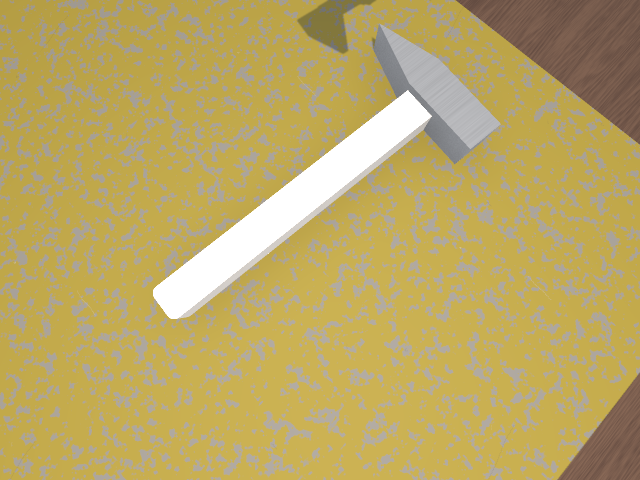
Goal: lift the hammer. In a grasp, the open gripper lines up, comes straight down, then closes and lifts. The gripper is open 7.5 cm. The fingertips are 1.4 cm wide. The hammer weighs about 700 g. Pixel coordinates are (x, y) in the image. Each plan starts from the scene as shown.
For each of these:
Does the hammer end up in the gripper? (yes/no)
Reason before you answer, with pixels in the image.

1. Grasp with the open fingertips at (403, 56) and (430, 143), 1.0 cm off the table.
Way in: a finger hits the hammer at (400, 36).
Answer: no

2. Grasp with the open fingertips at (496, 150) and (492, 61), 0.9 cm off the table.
Way in: clear.
The fingers overlap it by 2.0 cm from their tips.
They only catch its edge, so the first finger pushes it aside.
Answer: no
